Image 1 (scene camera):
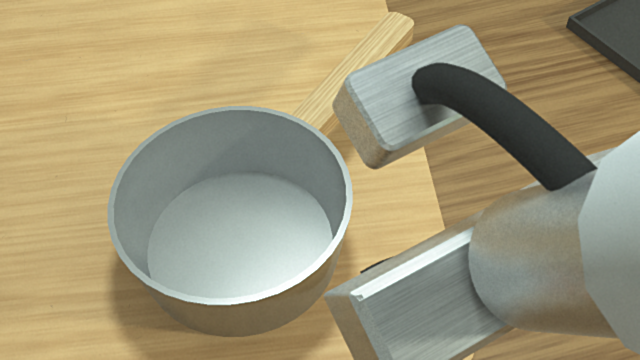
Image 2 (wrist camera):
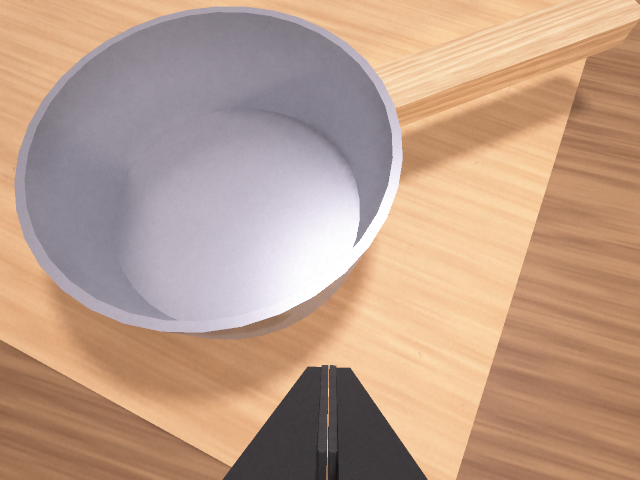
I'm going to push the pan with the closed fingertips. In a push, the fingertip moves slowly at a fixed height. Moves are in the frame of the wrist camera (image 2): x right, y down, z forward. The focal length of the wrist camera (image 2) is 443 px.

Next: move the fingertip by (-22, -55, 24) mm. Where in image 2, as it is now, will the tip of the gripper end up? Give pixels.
(267, 205)

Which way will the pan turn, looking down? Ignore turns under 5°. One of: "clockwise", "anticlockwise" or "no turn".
no turn
